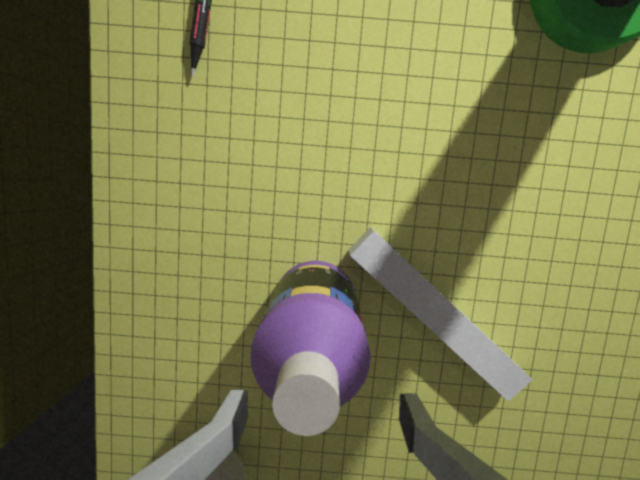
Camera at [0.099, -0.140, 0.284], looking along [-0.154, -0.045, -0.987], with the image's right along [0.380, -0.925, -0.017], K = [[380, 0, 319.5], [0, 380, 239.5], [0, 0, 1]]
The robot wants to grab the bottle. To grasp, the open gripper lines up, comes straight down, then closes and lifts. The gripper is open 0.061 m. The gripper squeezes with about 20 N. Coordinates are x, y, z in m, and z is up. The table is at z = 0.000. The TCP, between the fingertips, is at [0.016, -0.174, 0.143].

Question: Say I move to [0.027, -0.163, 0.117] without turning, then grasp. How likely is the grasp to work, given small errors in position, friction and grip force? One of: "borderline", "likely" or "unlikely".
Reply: unlikely

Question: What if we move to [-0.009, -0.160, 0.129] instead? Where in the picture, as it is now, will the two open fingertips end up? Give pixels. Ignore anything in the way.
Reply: [206, 419] and [342, 422]

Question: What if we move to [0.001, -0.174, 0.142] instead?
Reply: [236, 432] and [383, 435]

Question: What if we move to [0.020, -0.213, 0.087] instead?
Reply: [337, 362] and [448, 364]

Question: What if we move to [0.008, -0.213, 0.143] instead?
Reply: [330, 453] and [478, 456]

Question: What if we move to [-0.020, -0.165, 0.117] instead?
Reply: [216, 427] and [342, 429]

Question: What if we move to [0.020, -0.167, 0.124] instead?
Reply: [245, 364] and [381, 366]

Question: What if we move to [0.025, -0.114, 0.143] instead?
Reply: [115, 329] and [270, 332]
